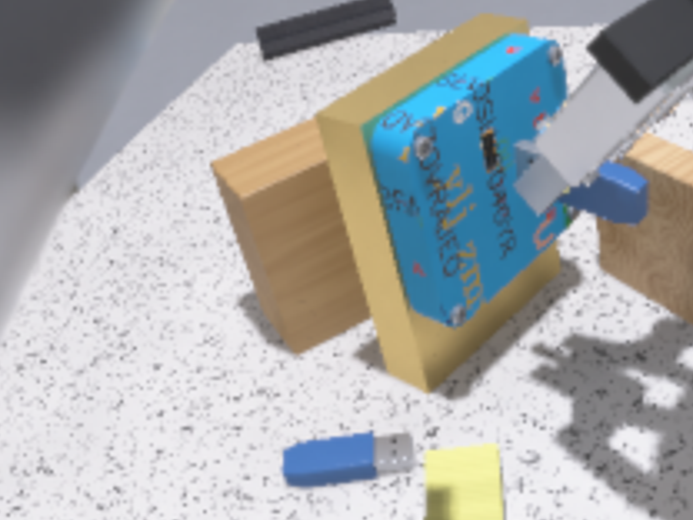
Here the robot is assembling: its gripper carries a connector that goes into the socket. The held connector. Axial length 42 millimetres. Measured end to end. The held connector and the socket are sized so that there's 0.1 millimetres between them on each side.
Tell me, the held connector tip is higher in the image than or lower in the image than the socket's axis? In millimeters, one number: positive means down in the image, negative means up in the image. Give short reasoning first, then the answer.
Tip at [519, 159], socket at [489, 151]
Gap along the axis ≈ 11.4 mm
Pushed straight in, it lands at [489, 151]
Its miss has a component of 0.2 px down in the image
Scale that way ≈ 3.33 px/mm
Offset = 0.2 / 3.33 = 0.1 mm
=> 0.1
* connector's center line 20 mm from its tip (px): [576, 179]
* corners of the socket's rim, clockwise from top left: [481, 137], [491, 129], [497, 164], [487, 172]
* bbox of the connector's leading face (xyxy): [513, 138, 525, 180]
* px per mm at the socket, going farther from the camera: 2.0
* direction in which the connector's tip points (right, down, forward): [-0.74, -0.30, 0.60]
